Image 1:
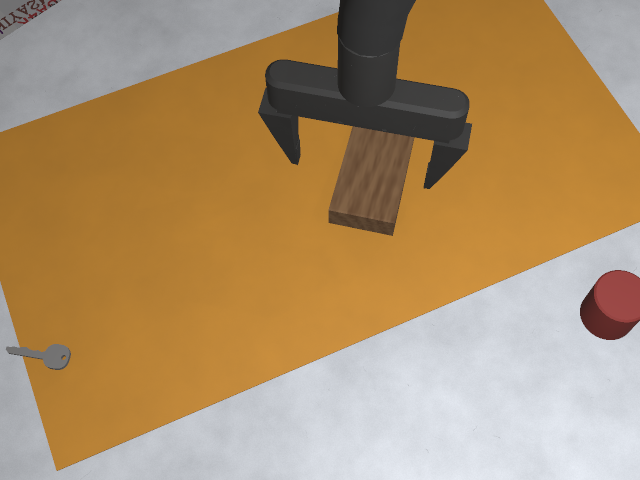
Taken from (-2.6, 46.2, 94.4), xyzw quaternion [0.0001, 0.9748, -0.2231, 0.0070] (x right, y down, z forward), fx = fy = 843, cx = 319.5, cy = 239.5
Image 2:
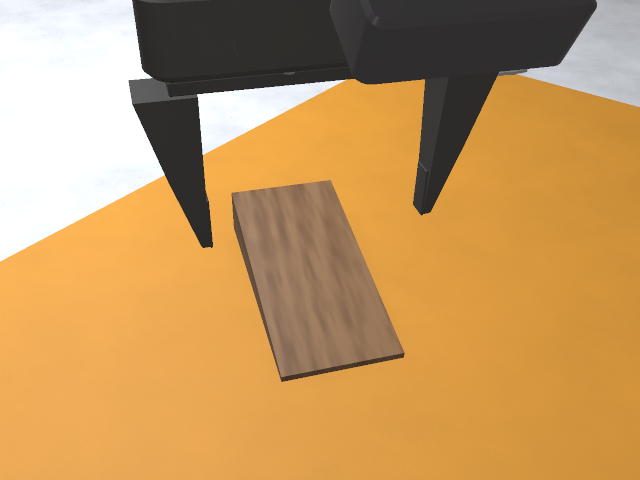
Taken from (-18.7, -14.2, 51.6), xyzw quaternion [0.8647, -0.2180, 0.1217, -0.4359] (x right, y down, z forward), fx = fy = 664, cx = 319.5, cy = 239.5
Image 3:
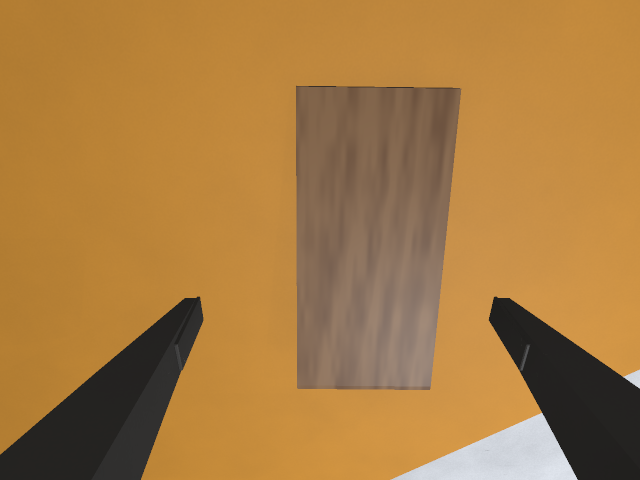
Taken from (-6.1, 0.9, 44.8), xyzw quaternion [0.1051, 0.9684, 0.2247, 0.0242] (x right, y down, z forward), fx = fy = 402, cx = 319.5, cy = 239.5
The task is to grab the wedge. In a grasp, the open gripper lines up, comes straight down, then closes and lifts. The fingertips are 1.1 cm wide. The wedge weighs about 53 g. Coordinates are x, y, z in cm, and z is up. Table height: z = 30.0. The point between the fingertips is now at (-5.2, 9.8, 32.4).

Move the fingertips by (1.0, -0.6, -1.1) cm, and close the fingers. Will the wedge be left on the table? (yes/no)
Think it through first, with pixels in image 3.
Open fingertips: (180, 283) and (454, 283)
Their height above the table: 1.3 cm
Way in: clear.
The fingers overlap it by 0.3 cm from their tips.
Width at the pads: 5.5 cm
Once gripped, the pads press on it head-on.
Weight: about 53 g
Center of mass: (366, 281), 0.3 cm horizontally from the middle of where it's gripped
The pads can hold that.
Answer: no
